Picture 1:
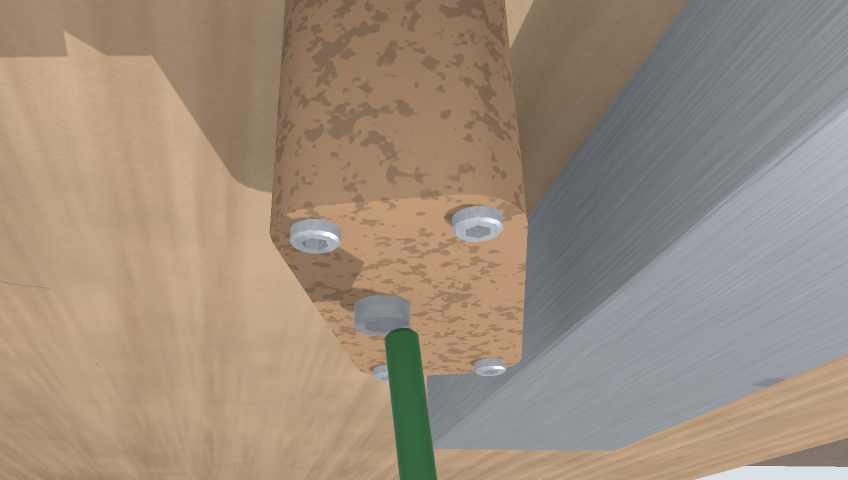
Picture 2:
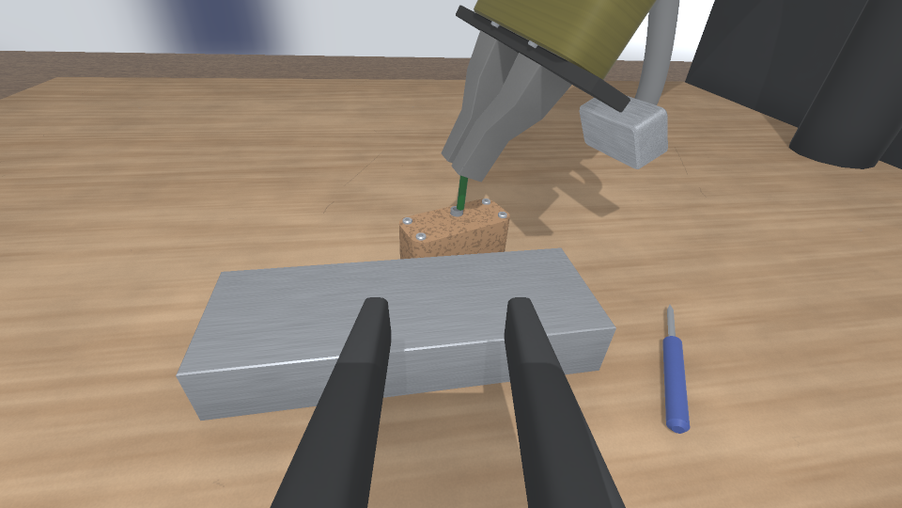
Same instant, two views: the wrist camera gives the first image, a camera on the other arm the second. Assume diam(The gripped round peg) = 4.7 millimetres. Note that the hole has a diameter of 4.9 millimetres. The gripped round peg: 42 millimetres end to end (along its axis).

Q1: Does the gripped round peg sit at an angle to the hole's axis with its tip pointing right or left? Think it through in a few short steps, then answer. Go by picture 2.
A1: Tip at (460, 208)
20 mm back along its center line: (463, 179)
If it were straight, that would be at (462, 178)
The difference has a component of 1.4 px right
At about 1.78 px/mm, that's 1.4 / 1.78 = 0.8 mm
Its tail end leans asin(0.8 / 20) = 2° that way, so its tip points left
Answer: left

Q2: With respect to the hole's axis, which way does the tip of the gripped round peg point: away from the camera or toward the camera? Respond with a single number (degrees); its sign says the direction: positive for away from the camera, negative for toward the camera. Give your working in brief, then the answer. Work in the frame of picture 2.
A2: If it were straight, the gripped round peg would be seen about 60° from end-on
It's seen about 55° from end-on
Its tail end leans 60 - 55 = 5° toward the camera, so its tip points away from the camera
Answer: 5

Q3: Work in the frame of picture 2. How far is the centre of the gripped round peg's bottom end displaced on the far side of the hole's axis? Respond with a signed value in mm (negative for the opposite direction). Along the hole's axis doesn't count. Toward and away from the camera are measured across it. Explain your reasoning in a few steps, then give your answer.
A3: Picture 2: tip at (460, 208), hole at (456, 209)
Picture 1: tip at (400, 332), hole at (382, 326)
Let g be the gap along the axis, d the offset away from picture 2's camera, and s the offset to the right in picture 2
s ≈ 2.0 mm
In picture 2 it looks 0.1 mm out along the axis: 0.87 g + 0.5 d = 0.1
In picture 1 it looks 2.5 mm across the axis (right is positive): -0.92 d + 0.39 s = 2.5
Solving: g = 1.2 mm, d = -1.9 mm
Answer: -1.9

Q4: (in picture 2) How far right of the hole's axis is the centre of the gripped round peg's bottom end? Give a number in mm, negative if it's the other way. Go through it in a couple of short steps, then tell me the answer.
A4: Tip at (460, 208), hole at (456, 209)
Gap along the axis ≈ 1.2 mm
Pushed straight in, it lands at (460, 210)
Its miss has a component of 3.3 px right
Scale that way ≈ 1.68 px/mm
Offset = 3.3 / 1.68 = 2.0 mm
Answer: 2.0

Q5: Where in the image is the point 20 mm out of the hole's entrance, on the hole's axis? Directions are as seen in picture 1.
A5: (383, 477)

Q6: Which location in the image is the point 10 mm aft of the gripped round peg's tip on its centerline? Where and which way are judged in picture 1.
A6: (409, 404)

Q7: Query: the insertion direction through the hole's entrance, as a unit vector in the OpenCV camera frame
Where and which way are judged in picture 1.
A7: [-0.03, -0.90, 0.43]

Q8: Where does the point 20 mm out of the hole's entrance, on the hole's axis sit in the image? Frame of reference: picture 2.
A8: (458, 178)

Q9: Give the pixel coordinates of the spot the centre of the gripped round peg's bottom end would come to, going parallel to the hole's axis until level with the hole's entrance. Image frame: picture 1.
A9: (400, 323)
